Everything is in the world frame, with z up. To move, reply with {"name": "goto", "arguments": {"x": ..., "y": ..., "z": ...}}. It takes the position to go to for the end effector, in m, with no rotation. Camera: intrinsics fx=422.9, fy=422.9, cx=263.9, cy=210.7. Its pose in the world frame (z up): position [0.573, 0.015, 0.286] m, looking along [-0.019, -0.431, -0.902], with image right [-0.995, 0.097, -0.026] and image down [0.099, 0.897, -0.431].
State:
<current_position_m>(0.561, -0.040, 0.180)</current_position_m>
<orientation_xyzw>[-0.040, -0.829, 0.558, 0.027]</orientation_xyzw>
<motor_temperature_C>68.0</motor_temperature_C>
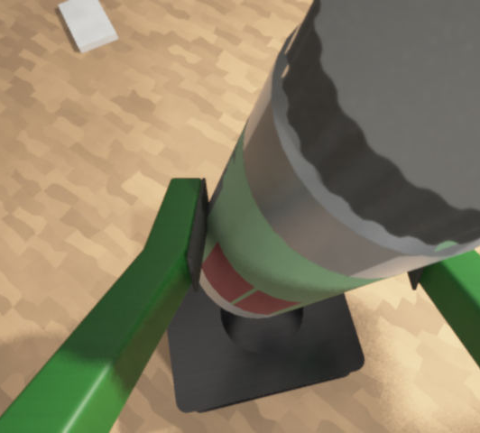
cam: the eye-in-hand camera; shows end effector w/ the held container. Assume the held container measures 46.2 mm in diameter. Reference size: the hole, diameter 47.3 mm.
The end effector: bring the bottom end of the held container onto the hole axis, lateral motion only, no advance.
{"name": "goto", "arguments": {"x": 0.561, "y": -0.040, "z": 0.180}}
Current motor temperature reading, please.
68.0 C
